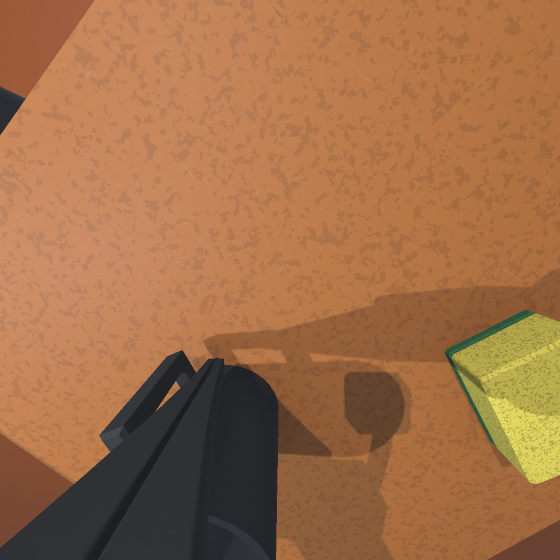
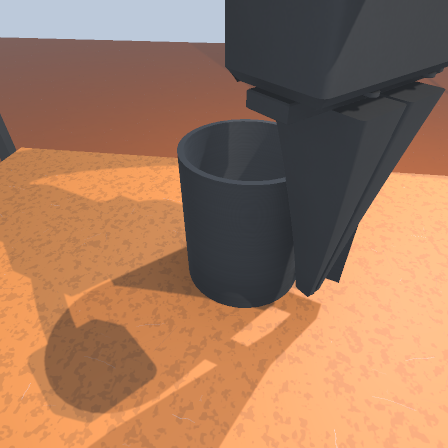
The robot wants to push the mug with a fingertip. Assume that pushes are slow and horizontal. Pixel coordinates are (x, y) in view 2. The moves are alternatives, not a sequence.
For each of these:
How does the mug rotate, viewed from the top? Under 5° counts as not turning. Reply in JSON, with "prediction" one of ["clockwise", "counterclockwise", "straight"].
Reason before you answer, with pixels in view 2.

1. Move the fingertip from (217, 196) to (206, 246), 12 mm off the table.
Center of mass: (253, 223)
Looking along the push, its line passes 34 mm right of the center of mass.
Pushing on the right turns it counterclockwise.
Answer: {"prediction": "counterclockwise"}

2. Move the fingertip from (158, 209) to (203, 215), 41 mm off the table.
Center of mass: (253, 223)
Looking along the push, its line passes 2 mm left of the center of mass.
That leaves almost no lever to turn it.
Answer: {"prediction": "straight"}

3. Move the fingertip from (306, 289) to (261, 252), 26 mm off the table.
Center of mass: (253, 223)
Looking along the push, its line passes 3 mm left of the center of mass.
That leaves almost no lever to turn it.
Answer: {"prediction": "straight"}
